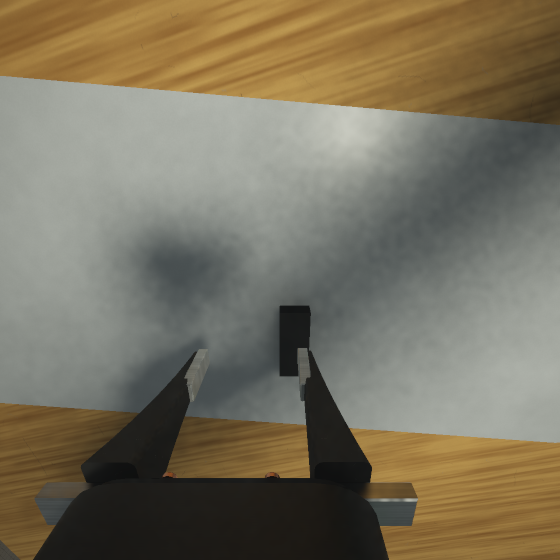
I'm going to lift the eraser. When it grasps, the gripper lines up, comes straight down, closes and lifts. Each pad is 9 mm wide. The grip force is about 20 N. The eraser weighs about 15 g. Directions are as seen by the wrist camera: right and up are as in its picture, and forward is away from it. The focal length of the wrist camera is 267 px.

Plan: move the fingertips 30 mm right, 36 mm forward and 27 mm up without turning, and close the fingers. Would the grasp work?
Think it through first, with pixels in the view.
Open fingertips: (257, 309) and (331, 308)
Their height above the table: 3 mm
Way in: clear.
The fingers overlap it by 10 mm from their tips.
Width at the pads: 23 mm
Once gripped, the pads press on it head-on.
Weight: about 15 g
Center of mass: (294, 341), 28 mm horizontally from the middle of where it's gripped
The pads can hold that.
Answer: Yes.

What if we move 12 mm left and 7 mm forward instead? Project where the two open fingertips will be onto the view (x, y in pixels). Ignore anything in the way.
(194, 353) and (279, 352)

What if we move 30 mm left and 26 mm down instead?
(164, 395) and (252, 394)

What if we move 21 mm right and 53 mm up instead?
(240, 276) and (328, 274)

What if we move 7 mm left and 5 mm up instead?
(199, 348) and (287, 347)
